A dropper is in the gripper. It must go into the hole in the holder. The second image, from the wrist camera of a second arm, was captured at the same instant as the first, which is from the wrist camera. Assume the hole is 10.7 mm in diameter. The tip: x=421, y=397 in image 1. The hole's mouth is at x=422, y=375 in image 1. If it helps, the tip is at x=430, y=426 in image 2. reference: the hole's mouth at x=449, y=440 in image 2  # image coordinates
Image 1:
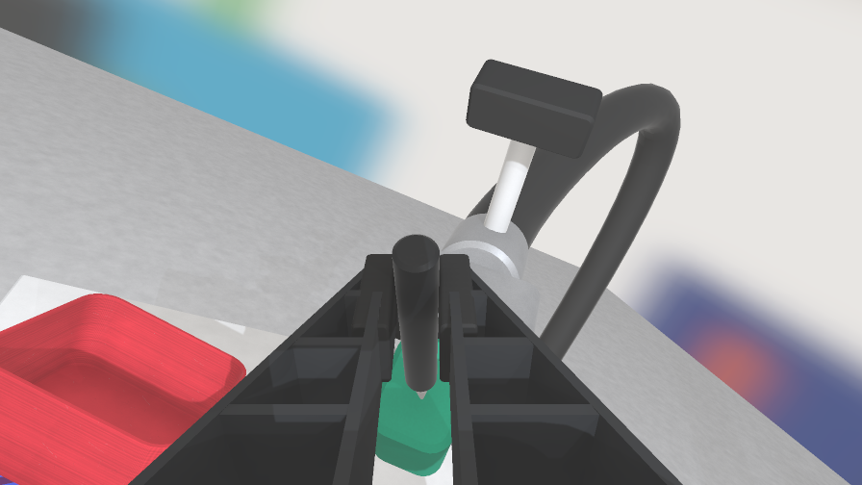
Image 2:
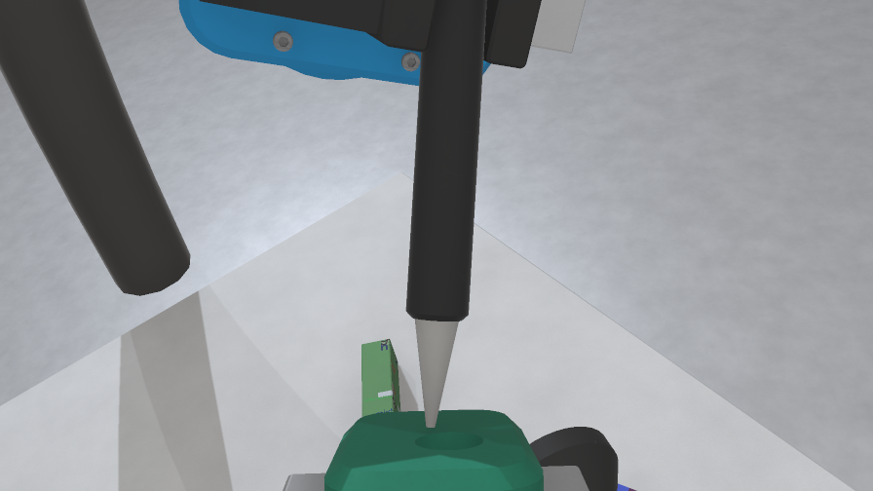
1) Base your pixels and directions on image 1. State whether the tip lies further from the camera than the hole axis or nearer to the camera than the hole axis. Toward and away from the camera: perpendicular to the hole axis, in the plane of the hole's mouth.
nearer

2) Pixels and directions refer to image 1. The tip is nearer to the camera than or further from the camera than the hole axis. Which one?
nearer

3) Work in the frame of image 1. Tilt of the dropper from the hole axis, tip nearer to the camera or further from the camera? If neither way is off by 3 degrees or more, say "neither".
neither

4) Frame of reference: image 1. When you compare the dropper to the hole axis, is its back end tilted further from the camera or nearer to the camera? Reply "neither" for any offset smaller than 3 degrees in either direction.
neither

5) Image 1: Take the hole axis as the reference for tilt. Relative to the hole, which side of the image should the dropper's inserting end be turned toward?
Left

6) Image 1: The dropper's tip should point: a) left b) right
a

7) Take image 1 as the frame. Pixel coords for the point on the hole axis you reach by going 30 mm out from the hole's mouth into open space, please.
x=428, y=341

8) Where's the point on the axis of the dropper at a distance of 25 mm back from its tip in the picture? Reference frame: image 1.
x=420, y=368

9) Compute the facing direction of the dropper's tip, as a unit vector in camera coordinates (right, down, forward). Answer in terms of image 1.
[0.00, 0.60, 0.80]

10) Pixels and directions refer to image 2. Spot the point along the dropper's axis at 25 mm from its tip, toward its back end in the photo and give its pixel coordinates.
x=439, y=275

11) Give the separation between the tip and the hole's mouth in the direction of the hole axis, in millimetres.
0

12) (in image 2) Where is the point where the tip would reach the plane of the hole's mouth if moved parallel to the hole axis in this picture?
x=430, y=429

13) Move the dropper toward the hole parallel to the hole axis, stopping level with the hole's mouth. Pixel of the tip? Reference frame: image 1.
x=421, y=397
